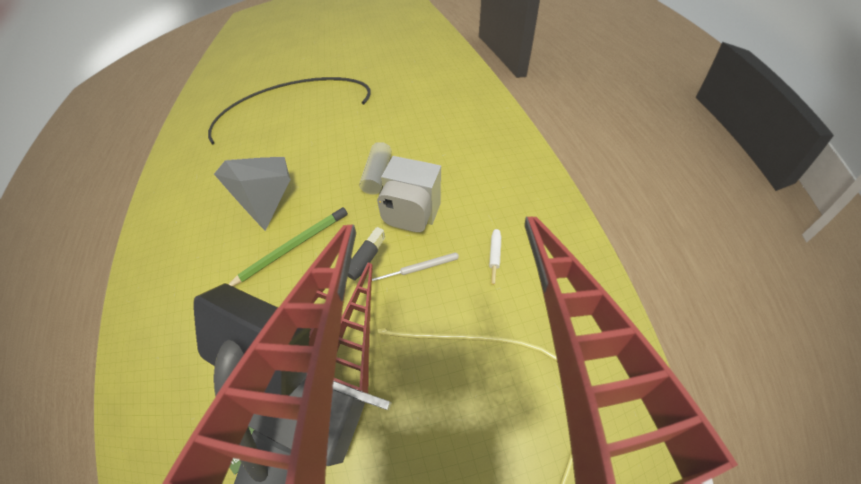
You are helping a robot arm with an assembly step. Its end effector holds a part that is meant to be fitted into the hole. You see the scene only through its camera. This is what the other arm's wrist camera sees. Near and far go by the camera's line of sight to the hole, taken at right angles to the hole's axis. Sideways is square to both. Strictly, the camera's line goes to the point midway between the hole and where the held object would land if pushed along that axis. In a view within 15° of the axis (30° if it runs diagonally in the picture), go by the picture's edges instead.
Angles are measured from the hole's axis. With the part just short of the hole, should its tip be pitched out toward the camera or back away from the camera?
Back away from the camera
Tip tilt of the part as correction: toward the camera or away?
As correction, the tip should be tilted 5° away from the camera.
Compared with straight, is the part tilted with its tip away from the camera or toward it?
It's tilted with its tip toward the camera.
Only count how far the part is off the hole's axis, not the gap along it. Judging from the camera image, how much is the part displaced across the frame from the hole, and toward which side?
4.8 mm toward the right
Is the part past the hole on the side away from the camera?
Yes
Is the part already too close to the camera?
No
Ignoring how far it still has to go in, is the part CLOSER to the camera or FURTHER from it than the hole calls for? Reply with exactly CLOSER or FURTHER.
FURTHER
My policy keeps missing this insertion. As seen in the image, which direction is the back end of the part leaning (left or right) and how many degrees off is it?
Left, 10 degrees
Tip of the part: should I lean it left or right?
Left.
